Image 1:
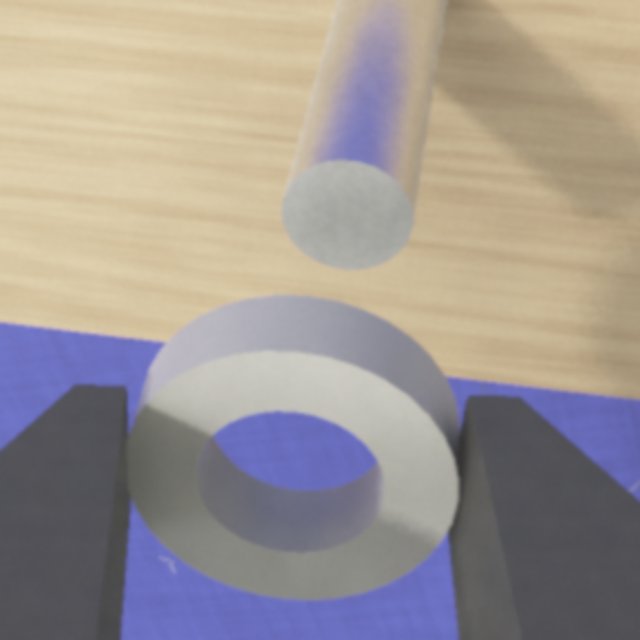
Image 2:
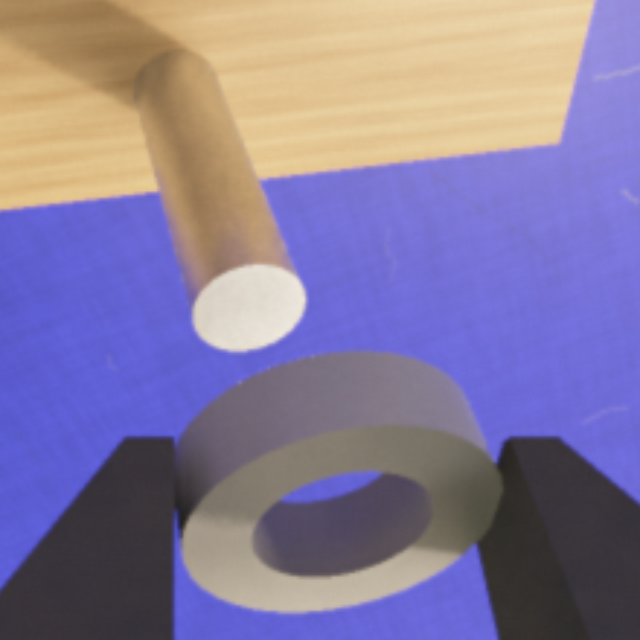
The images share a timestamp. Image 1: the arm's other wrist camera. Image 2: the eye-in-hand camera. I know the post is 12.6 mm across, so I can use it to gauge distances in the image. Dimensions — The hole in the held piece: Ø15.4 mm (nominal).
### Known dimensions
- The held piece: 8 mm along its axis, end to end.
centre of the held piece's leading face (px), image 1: (299, 423)
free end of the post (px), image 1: (347, 216)
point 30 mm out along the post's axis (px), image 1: (301, 433)
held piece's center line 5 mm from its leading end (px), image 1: (293, 462)
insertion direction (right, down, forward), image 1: [0.15, -0.65, 0.74]
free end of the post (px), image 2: (249, 309)
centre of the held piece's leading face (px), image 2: (320, 451)
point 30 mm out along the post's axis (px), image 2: (327, 544)
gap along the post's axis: 23.9 mm
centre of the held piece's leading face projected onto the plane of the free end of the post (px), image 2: (257, 275)
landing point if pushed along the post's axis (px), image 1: (335, 256)

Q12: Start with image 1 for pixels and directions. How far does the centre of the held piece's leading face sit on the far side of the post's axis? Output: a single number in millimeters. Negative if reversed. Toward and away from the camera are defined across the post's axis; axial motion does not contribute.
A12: 4.8

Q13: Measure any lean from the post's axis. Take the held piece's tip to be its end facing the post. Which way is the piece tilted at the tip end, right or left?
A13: Left

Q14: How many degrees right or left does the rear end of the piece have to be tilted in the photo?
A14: 2° left.

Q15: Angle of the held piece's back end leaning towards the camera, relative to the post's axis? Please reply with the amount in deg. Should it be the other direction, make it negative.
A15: 3

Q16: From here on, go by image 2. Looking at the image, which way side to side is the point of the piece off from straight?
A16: Right

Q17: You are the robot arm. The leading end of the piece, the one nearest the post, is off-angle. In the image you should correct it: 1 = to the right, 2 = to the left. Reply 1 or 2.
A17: 2

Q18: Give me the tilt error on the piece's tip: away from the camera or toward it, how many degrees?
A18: Toward the camera, 2°

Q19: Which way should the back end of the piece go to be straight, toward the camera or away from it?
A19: Toward the camera, by 2°.
